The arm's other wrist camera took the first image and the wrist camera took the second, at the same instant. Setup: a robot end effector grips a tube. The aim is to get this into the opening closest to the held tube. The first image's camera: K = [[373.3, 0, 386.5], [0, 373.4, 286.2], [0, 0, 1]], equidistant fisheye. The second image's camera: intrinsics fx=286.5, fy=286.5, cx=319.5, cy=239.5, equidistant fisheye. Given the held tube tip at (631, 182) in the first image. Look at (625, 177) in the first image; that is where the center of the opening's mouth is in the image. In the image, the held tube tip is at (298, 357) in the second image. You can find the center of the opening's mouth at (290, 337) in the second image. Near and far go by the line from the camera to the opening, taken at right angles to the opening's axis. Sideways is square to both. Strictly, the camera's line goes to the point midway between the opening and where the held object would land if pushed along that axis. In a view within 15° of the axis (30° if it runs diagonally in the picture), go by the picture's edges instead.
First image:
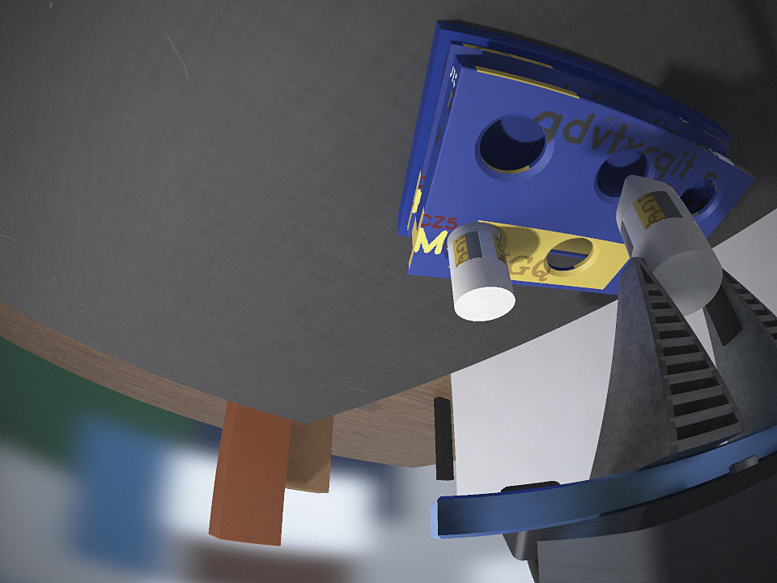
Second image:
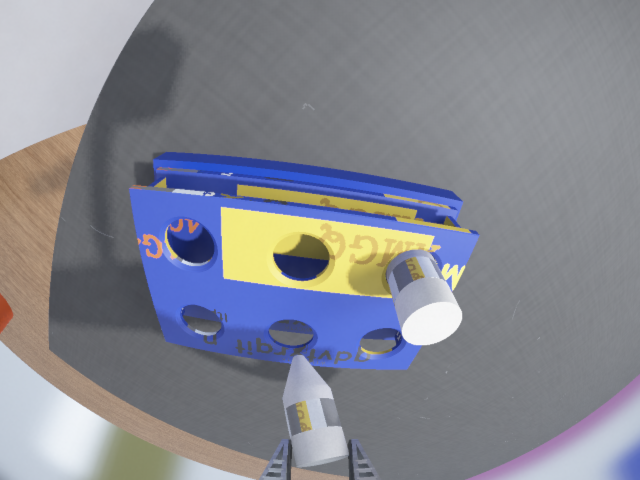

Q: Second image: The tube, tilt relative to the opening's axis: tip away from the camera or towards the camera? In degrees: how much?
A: 8° towards

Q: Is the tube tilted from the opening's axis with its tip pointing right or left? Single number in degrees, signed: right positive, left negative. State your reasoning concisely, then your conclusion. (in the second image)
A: Tip at (298, 357)
50 mm back along its center line: (322, 459)
If it were straight, that would be at (292, 459)
The difference has a component of 31.6 px right
At about 2.61 px/mm, that's 31.6 / 2.61 = 12.1 mm
Its back end leans asin(12.1 / 50) = 14° that way, so its tip points left
Answer: -14

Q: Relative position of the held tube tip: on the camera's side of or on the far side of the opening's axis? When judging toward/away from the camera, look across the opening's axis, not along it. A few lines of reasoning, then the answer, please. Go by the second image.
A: The second image: tip at (298, 357), opening at (290, 337)
The first image: tip at (631, 182), opening at (625, 177)
Let g be the gap along the axis, d the offset away from the second image's camera, and s the offset to the right in the second image
s ≈ 4.5 mm
In the second image it looks 9.3 mm out along the axis: 0.78 g + 0.63 d - 0.01 s = 9.3
In the first image it looks 2.4 mm out along the axis: 0.74 g - 0.37 d - 0.56 s = 2.4
Solving: g = 8.7 mm, d = 4.1 mm
Answer: Far side
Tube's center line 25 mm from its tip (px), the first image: (654, 223)
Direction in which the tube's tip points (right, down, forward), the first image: [0.24, -0.68, 0.69]
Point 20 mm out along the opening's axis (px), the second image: (287, 371)
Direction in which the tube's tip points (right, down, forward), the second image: [-0.23, -0.63, 0.74]
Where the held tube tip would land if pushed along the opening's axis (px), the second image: (299, 343)
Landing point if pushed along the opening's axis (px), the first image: (621, 166)
